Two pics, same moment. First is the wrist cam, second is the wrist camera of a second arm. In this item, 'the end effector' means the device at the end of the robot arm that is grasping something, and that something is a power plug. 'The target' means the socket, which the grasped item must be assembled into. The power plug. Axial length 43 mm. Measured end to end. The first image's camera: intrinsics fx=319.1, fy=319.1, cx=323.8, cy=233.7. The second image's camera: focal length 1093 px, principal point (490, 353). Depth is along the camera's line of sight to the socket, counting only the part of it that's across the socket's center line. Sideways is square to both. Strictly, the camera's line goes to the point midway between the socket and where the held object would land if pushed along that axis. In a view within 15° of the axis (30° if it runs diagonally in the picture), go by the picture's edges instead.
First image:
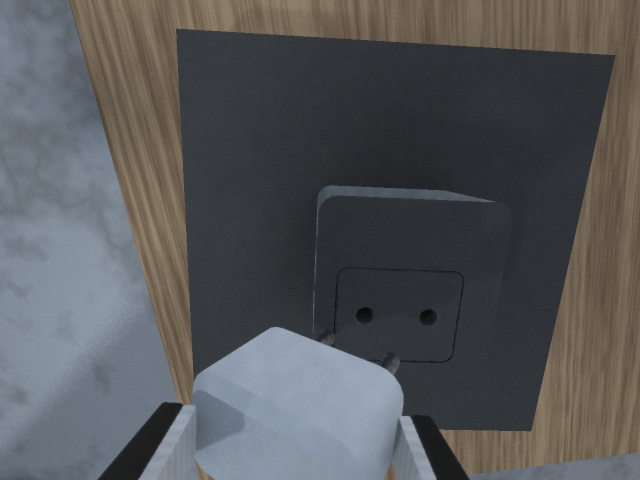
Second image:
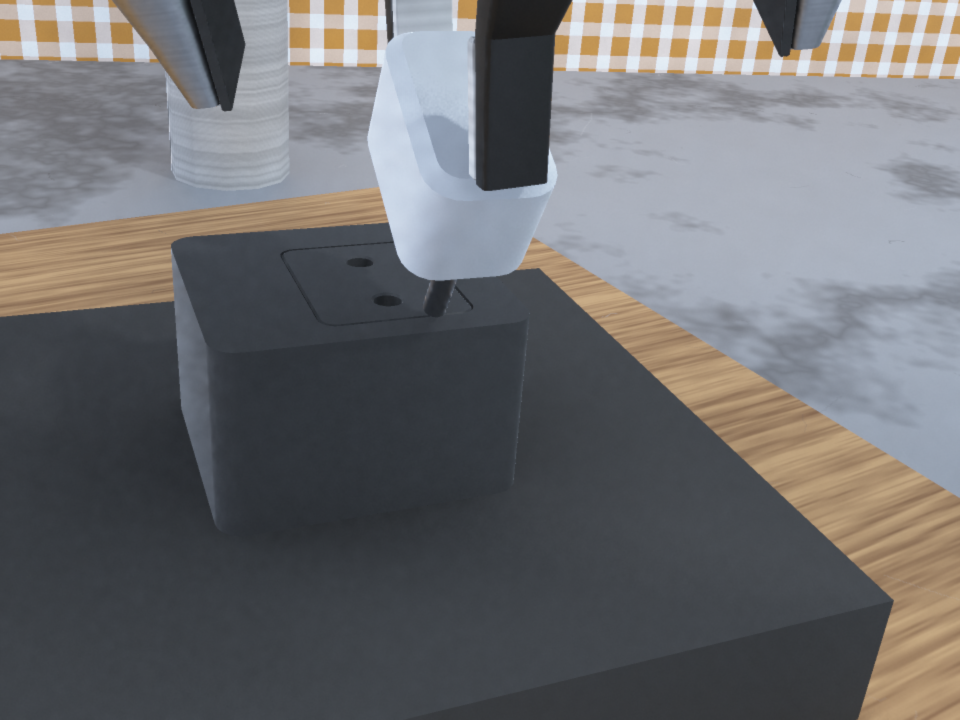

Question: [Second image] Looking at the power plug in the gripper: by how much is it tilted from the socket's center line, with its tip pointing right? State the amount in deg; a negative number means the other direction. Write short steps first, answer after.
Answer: Tip at (422, 266)
30 mm back along its center line: (456, 156)
If it were straight, that would be at (429, 106)
The difference has a component of 25.7 px right
At about 5.96 px/mm, that's 25.7 / 5.96 = 4.3 mm
Its back end leans asin(4.3 / 30) = 8° that way, so its tip points left
So: -8

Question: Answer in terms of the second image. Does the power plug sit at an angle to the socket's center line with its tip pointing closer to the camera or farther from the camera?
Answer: farther

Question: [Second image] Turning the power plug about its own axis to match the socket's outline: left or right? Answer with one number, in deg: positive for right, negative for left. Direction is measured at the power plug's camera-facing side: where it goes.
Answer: 2

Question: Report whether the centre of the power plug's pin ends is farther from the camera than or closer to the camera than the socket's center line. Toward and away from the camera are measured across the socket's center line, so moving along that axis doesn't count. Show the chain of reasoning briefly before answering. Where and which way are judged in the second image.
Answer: The second image: tip at (422, 266), socket at (373, 279)
The first image: tip at (359, 347), socket at (396, 317)
Let g be the gap along the axis, d the offset away from the second image's camera, and s the offset to the right in the second image
s ≈ 9.2 mm
In the second image it looks 2.7 mm out along the axis: 0.92 g + 0.4 d - 0.01 s = 2.7
In the first image it looks -13.0 mm across the axis (right is positive): 0.66 d - 0.75 s = -13.0
Solving: g = 7.1 mm, d = -9.2 mm
So: closer

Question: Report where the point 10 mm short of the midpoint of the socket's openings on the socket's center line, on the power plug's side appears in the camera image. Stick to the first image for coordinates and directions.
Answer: (406, 335)

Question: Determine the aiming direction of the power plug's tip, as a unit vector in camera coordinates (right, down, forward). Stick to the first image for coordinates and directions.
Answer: [0.49, -0.15, 0.86]

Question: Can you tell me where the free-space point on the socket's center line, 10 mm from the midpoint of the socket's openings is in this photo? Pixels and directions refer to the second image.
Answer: (374, 231)

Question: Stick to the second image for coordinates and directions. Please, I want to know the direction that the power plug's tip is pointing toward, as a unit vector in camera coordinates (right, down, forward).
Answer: [-0.23, 0.53, 0.81]

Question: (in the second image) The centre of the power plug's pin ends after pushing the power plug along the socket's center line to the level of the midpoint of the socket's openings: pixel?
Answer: (420, 301)

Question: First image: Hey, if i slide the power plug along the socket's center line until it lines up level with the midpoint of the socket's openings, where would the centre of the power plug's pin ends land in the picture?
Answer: (356, 333)
